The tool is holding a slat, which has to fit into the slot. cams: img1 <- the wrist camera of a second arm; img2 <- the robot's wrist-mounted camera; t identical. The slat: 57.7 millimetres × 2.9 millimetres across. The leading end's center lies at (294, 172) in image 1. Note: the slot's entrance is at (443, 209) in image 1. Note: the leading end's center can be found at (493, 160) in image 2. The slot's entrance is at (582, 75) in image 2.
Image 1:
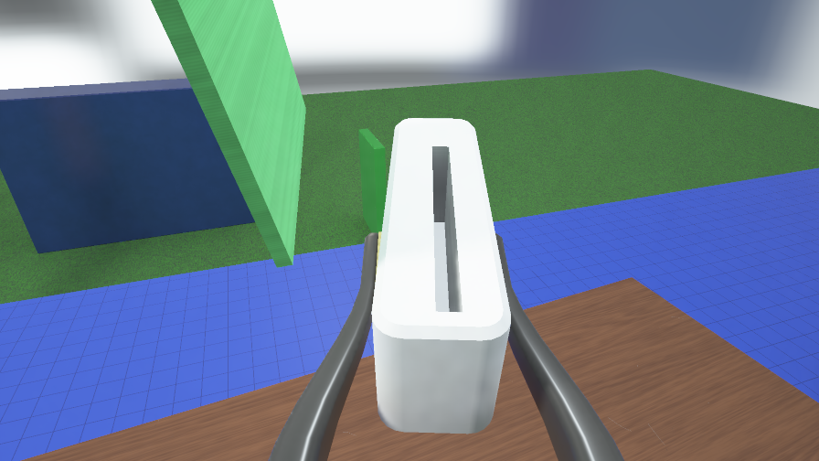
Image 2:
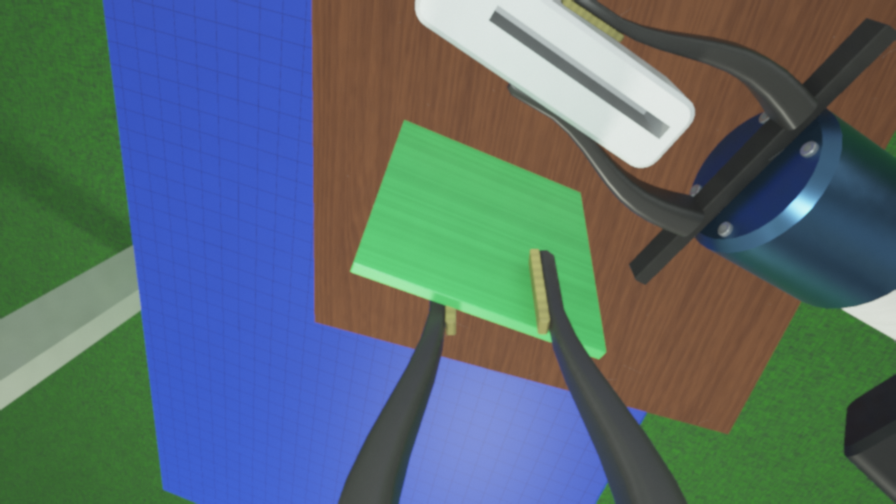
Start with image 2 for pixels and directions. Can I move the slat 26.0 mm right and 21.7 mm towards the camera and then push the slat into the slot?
No. Swing the slat's rear end 10° towards the camera, pivoting on its leading end. Roll it 8° clockwise, as seen from its rear end. Then make that move, and guide it straight in.
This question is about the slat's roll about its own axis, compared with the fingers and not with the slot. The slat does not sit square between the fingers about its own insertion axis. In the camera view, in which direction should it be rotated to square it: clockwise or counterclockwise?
Counterclockwise
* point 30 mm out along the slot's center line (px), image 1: (451, 68)
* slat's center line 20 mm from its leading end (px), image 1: (264, 89)
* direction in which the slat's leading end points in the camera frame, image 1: [0.13, 0.72, 0.68]
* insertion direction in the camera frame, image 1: [0.00, 0.80, 0.60]
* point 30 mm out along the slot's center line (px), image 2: (593, 105)
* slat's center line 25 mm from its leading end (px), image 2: (489, 210)
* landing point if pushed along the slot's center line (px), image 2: (494, 155)
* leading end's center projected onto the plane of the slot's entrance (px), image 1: (297, 189)
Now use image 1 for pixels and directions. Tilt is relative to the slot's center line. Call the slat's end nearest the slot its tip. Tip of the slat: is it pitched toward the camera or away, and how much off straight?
Away, 6°
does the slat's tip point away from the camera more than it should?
yes
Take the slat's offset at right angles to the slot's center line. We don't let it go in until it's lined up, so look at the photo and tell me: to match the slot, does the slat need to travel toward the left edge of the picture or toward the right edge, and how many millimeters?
Toward the right edge, 31.9 mm
